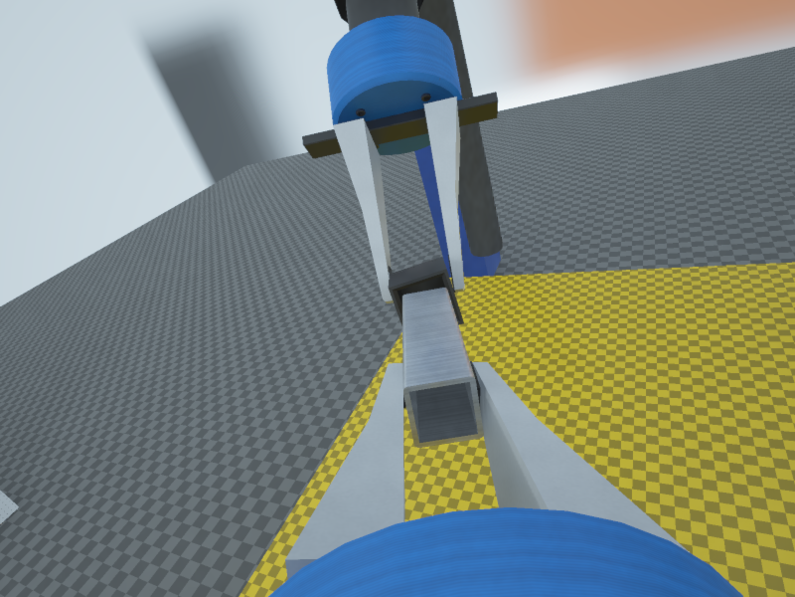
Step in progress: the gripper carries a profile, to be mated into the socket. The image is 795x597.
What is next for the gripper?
Twist the profile 8° counterclockwise, as seen from its rear end. Then guide it straight in.

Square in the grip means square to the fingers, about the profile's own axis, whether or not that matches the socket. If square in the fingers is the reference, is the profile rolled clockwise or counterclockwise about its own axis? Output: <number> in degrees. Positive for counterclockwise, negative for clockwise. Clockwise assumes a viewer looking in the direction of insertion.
10
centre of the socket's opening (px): x=426, y=305
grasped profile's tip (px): x=428, y=312
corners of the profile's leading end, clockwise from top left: x=401, y=295, x=447, y=286, x=454, y=329, x=409, y=336
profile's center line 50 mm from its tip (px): x=436, y=363
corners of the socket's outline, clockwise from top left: x=396, y=292, x=442, y=277, x=455, y=319, x=411, y=333
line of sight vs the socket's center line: 20°
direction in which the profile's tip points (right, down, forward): [0.01, -0.33, 0.95]
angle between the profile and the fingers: 0°
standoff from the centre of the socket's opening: 9 mm
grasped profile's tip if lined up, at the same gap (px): x=427, y=312
